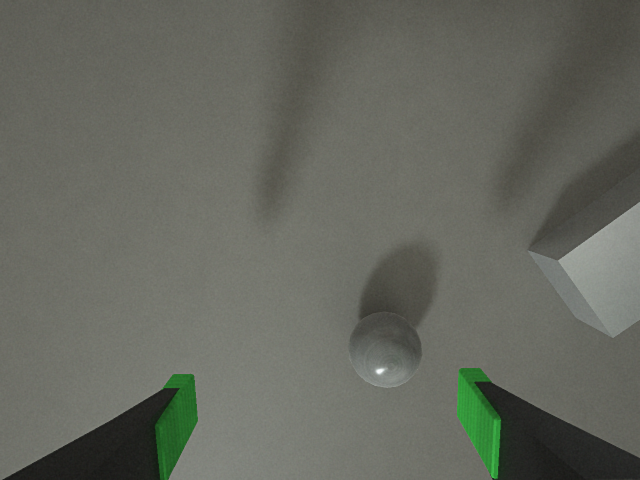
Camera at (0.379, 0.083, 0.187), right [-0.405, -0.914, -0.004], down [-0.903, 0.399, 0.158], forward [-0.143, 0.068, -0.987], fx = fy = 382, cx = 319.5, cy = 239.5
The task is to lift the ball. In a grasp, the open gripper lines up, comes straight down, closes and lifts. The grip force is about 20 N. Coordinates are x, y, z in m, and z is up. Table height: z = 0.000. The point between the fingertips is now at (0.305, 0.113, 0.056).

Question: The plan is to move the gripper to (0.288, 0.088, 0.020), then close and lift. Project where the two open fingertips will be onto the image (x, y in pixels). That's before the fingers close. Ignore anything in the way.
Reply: (287, 365) and (495, 361)

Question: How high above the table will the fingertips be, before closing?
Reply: 0.020 m

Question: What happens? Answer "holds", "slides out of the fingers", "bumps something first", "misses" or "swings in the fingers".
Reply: holds

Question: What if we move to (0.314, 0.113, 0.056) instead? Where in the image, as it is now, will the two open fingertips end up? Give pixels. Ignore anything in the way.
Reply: (186, 378) and (449, 372)

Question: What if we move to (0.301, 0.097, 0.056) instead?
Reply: (239, 391) and (501, 385)

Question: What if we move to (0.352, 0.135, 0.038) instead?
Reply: (110, 294) and (349, 289)

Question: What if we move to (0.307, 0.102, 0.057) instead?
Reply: (219, 383) and (485, 377)

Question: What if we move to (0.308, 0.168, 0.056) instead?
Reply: (65, 443) and (319, 439)

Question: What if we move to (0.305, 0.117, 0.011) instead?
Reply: (220, 348) and (418, 344)
